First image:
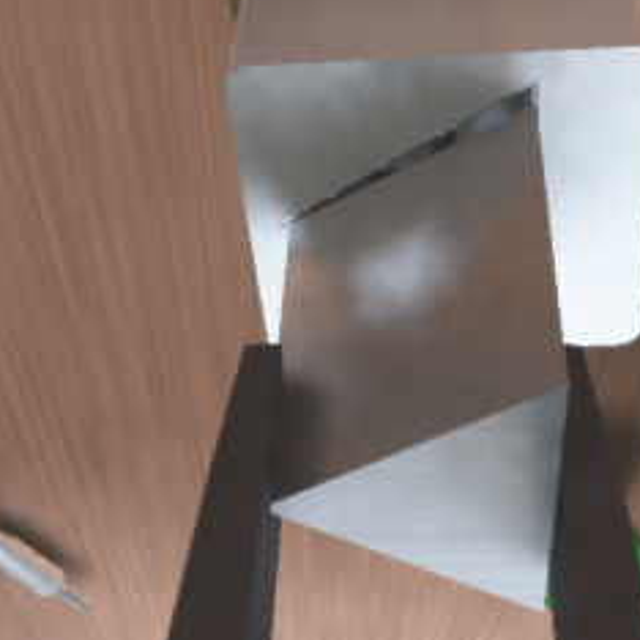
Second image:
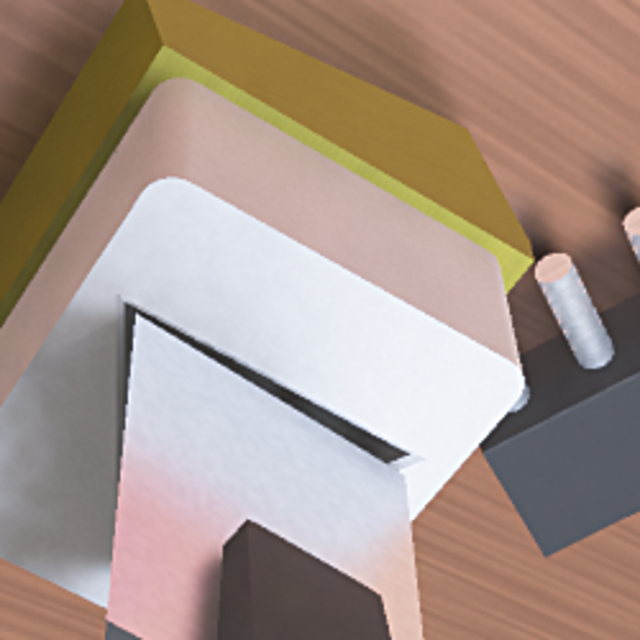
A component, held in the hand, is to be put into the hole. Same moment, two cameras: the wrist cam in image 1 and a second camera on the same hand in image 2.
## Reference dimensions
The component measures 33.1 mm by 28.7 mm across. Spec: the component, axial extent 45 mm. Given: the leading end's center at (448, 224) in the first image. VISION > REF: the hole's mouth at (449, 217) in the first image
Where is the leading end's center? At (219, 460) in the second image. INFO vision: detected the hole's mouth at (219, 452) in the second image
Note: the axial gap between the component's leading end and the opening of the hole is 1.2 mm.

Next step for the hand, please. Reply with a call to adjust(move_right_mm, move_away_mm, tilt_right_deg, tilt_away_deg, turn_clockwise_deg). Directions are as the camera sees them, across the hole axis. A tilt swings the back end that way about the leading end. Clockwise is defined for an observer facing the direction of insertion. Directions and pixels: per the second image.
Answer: adjust(0.0, -0.2, 0, 0, -3)
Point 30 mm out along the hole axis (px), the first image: (455, 389)
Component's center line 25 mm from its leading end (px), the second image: (215, 619)
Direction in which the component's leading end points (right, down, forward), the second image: [0.04, -0.61, 0.79]
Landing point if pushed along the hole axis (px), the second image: (219, 453)
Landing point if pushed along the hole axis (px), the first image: (448, 218)
